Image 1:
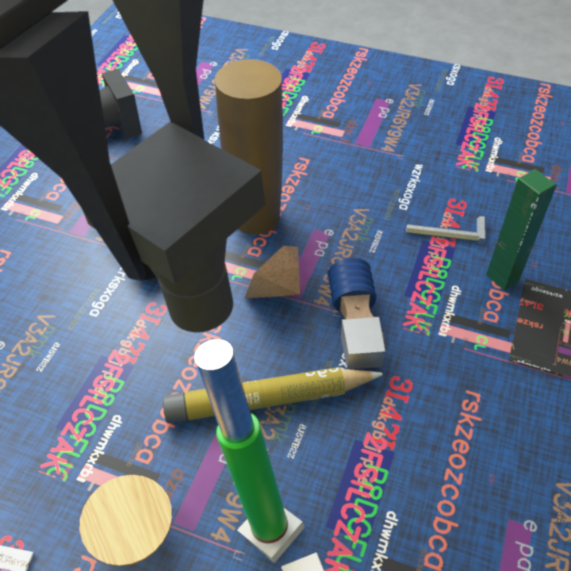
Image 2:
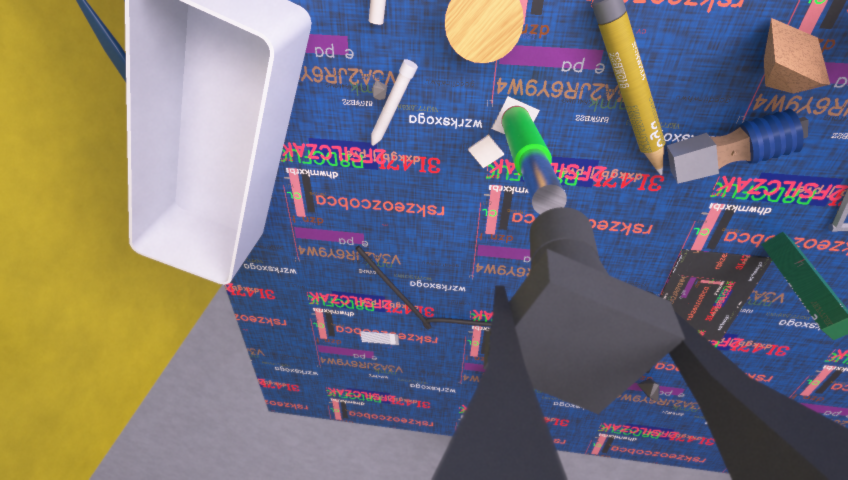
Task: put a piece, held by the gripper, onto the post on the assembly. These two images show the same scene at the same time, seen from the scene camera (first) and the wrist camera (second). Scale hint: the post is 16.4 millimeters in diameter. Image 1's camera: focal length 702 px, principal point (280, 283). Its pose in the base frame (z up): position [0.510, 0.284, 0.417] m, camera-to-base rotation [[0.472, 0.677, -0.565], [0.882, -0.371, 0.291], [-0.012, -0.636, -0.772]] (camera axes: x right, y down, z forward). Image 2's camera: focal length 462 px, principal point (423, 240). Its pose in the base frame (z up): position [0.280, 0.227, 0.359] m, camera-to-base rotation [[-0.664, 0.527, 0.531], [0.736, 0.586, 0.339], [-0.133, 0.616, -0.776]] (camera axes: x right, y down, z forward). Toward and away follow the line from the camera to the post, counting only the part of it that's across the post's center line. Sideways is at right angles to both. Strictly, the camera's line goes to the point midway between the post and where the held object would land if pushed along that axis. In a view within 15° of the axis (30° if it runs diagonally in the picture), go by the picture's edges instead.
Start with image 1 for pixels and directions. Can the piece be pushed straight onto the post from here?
No. Swing the piece's back end 8.3 degrees away from the viewer, pivoting on its leading end. Shift the piece 1.3 mm to the left and 1.1 mm away from the viewer. Then guide it straight on.

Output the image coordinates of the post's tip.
(213, 354)

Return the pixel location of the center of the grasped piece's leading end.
(201, 306)

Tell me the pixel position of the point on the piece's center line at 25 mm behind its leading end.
(190, 265)

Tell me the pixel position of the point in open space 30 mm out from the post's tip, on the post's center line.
(197, 305)

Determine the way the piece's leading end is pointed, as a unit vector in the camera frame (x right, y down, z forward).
[0.07, 0.62, 0.78]

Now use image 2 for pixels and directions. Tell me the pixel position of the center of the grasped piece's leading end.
(560, 232)

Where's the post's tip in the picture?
(549, 200)

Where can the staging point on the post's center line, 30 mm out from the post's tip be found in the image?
(561, 229)

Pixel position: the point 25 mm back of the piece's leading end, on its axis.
(565, 269)

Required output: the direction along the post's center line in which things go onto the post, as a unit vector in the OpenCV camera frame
[0.07, -0.48, 0.87]

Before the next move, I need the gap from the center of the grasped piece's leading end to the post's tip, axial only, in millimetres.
30.1

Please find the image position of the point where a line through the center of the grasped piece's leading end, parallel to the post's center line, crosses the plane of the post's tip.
(548, 203)

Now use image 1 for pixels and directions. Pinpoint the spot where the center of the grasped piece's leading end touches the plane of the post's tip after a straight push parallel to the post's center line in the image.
(217, 355)
